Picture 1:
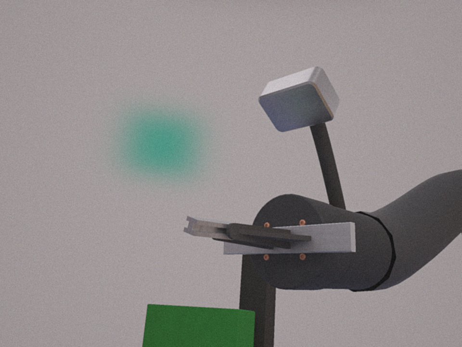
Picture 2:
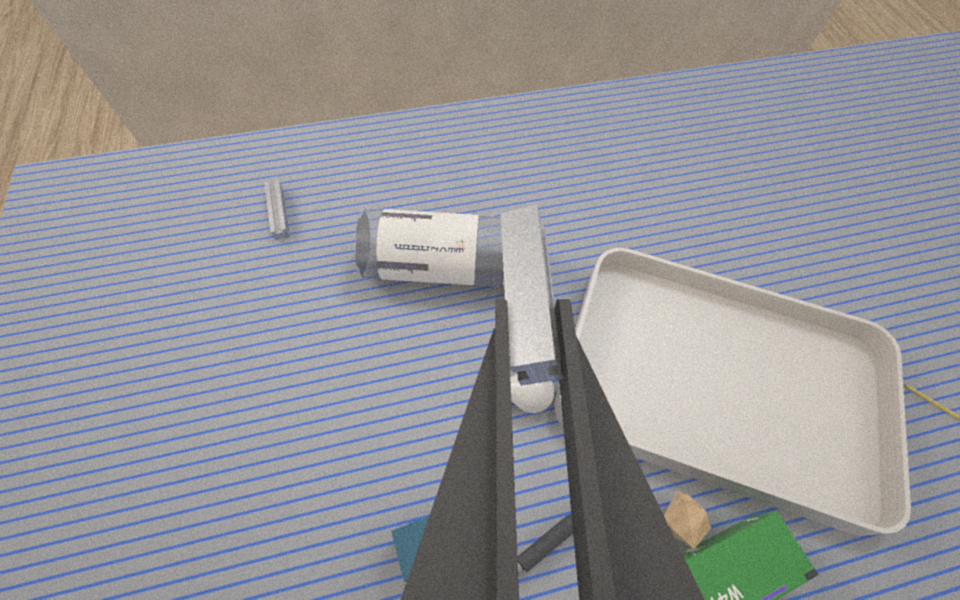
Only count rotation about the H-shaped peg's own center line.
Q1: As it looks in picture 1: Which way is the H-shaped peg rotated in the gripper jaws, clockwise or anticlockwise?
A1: Clockwise

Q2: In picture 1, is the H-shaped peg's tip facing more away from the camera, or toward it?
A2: Toward
